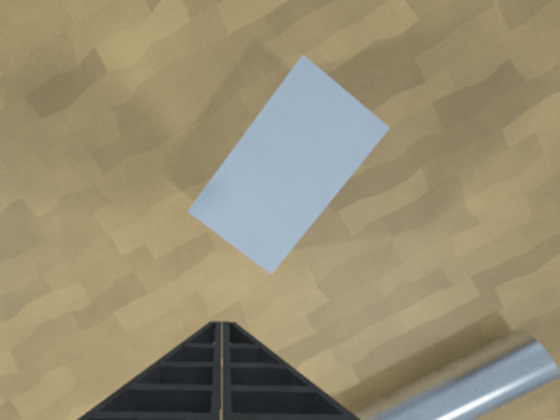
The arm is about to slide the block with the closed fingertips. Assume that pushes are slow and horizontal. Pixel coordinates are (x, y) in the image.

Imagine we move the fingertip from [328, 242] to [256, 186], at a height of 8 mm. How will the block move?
It slides, and turns clockwise by about 45° (seen from above).
